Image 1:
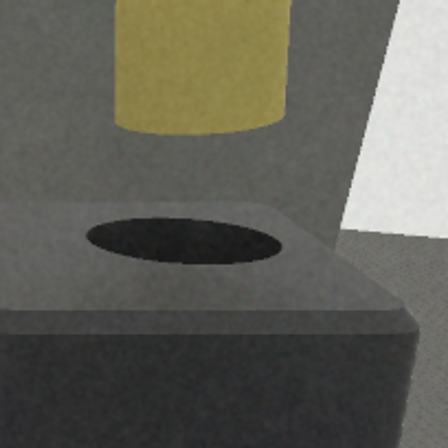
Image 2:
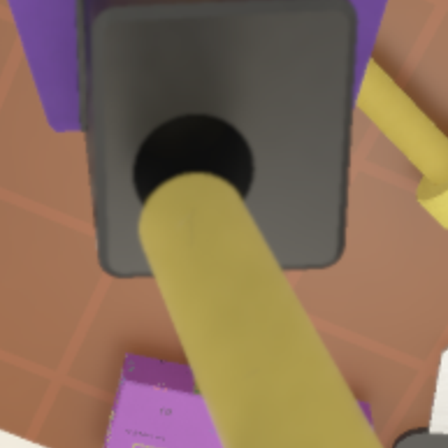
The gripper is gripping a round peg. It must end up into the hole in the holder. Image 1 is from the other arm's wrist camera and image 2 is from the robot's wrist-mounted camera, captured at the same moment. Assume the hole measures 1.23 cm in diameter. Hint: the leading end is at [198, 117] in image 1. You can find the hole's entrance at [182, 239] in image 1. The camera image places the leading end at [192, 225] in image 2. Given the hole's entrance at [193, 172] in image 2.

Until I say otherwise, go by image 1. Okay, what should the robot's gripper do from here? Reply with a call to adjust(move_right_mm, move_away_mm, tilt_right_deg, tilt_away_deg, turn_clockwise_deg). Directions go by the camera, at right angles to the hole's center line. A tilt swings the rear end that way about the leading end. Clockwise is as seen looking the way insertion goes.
adjust(-0.1, -2.6, 5, 2, 0)
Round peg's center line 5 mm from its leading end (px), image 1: [200, 36]
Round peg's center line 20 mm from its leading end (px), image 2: [235, 315]
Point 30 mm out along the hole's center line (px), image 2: [228, 307]
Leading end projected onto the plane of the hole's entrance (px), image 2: [185, 195]
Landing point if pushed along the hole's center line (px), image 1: [185, 230]
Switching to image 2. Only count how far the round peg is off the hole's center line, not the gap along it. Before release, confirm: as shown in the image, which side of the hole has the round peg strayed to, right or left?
Left
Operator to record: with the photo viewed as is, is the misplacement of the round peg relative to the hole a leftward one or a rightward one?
Leftward
